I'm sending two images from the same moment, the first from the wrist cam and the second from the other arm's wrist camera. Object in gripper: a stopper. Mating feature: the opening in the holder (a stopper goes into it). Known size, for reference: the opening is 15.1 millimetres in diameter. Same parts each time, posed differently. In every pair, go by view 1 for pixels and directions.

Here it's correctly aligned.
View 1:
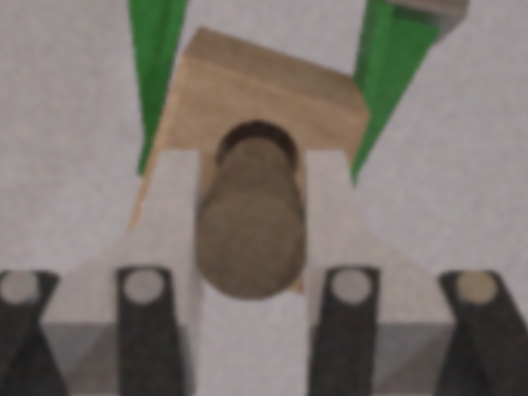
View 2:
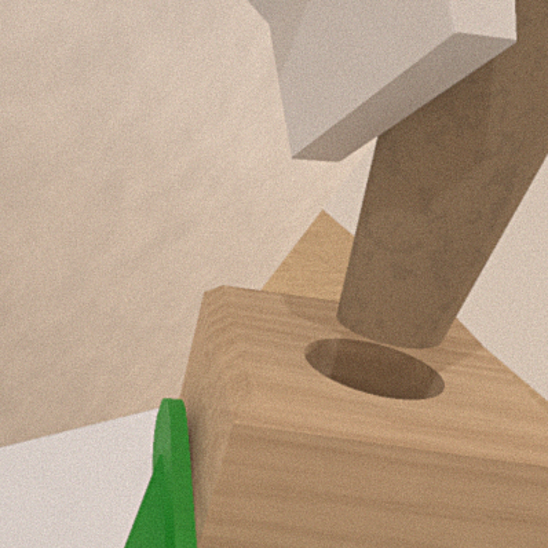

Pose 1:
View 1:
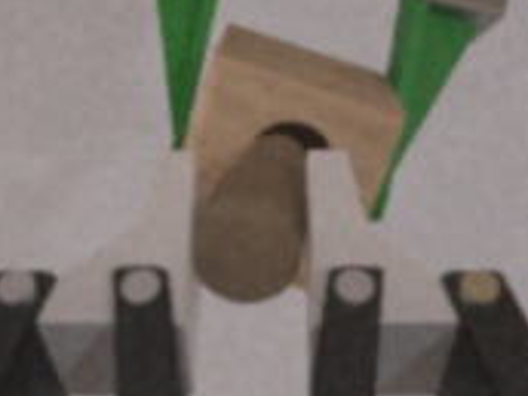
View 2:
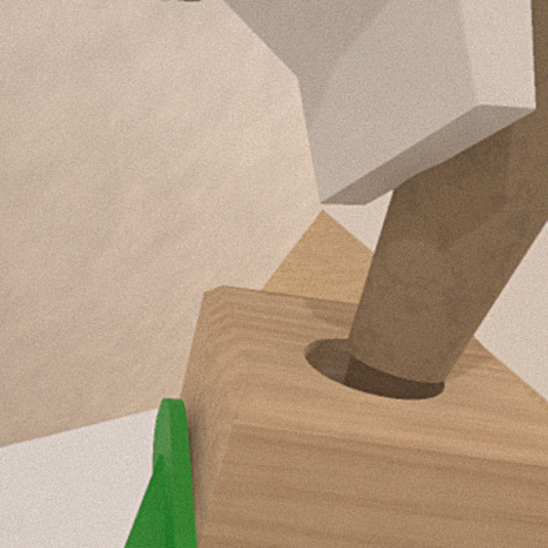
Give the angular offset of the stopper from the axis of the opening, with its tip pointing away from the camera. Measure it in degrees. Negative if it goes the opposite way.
-2
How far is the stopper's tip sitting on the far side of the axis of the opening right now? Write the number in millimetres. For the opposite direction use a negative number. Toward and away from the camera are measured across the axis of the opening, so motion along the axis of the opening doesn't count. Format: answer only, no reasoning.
0
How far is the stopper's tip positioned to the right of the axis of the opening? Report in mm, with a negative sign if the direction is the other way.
-3
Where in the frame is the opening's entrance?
(290, 163)

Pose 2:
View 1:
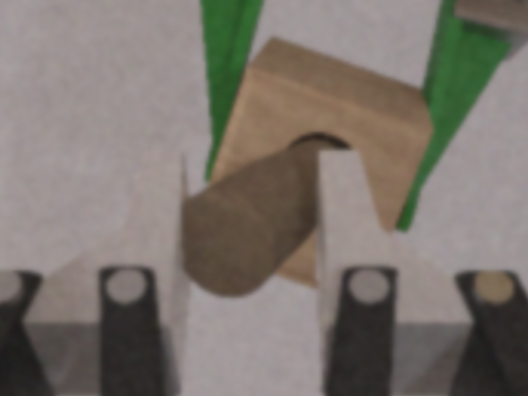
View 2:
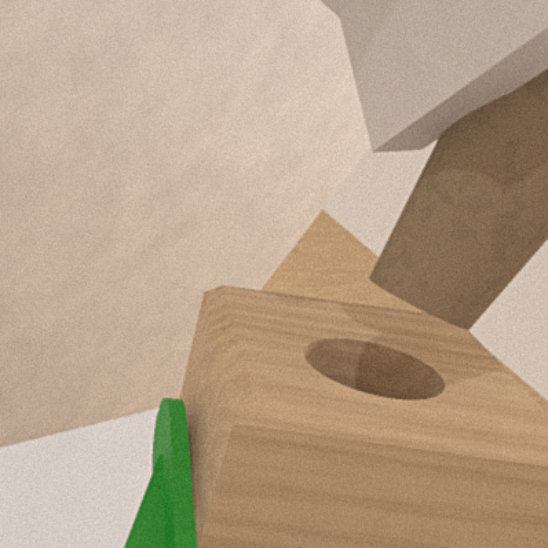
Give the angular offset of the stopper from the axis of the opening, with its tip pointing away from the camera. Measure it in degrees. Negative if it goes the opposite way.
-3
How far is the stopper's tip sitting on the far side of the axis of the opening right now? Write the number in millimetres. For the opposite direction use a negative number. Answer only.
-3
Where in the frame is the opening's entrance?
(319, 172)

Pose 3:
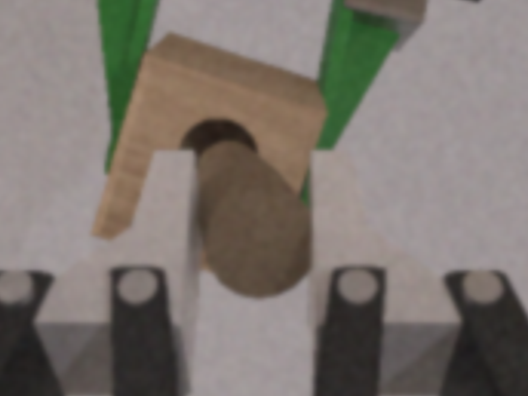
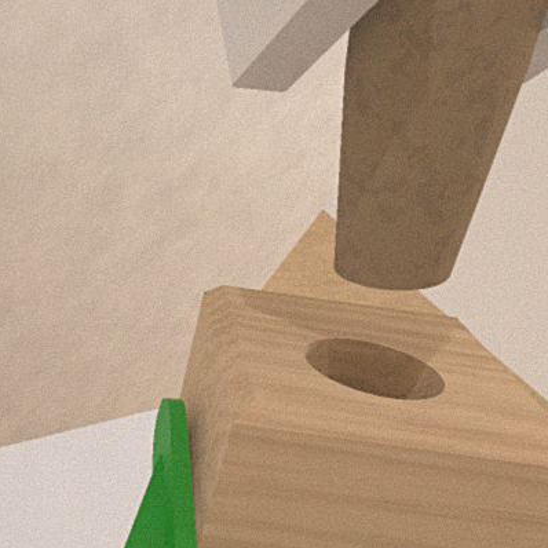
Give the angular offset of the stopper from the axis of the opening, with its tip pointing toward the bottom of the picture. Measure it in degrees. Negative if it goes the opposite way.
0
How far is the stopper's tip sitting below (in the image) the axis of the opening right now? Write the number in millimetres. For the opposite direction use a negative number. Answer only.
0
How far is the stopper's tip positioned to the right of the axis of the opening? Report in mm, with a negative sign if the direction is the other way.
2
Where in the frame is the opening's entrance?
(218, 157)

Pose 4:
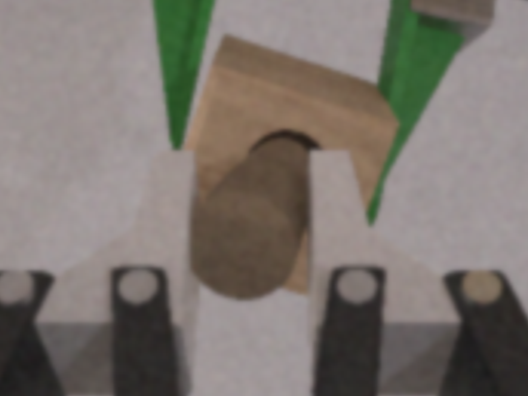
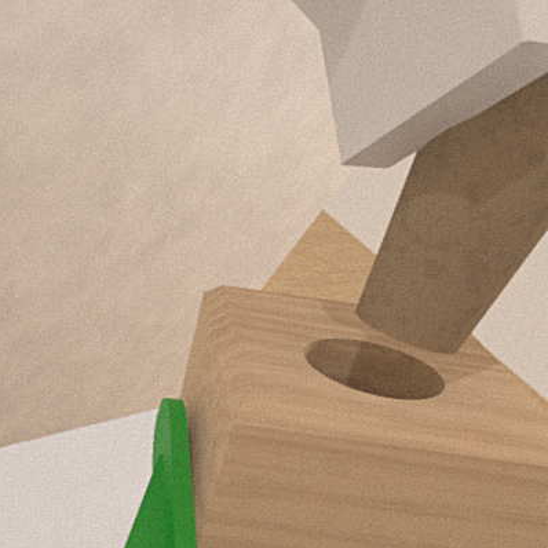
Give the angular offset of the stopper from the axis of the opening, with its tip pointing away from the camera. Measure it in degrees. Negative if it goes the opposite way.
0
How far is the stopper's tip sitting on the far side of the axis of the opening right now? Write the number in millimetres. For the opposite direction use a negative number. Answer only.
-2
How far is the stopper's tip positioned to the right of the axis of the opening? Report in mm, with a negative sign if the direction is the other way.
-1
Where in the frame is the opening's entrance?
(286, 170)

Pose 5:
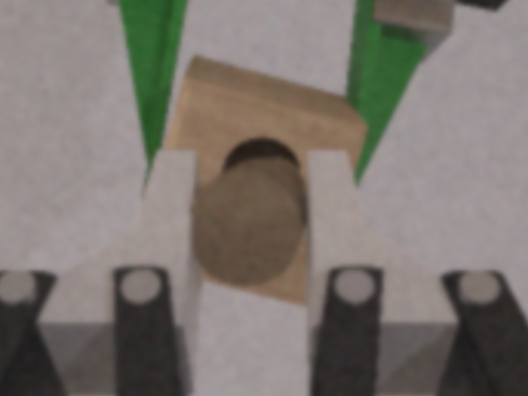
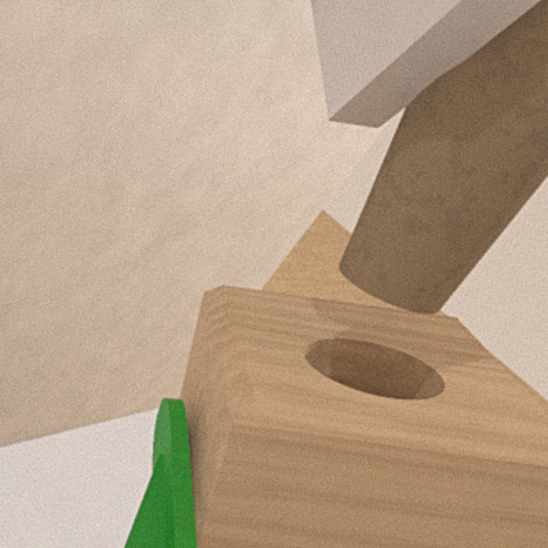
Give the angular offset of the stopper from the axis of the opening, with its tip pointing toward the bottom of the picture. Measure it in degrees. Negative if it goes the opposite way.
6
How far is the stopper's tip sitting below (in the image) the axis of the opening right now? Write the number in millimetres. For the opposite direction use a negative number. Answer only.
0
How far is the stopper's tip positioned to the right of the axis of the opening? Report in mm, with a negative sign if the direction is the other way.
2
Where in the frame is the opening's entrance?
(261, 177)
